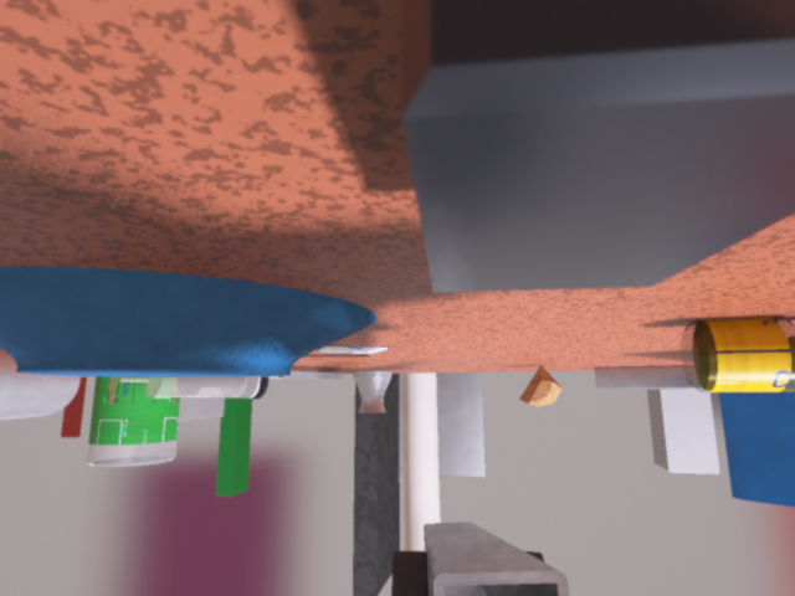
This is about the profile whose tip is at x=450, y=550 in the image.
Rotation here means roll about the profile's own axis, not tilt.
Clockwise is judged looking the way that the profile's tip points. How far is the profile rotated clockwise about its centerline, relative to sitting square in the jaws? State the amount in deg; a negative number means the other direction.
-2

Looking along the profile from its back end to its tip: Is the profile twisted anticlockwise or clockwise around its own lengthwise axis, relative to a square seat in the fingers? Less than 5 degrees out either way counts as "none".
none
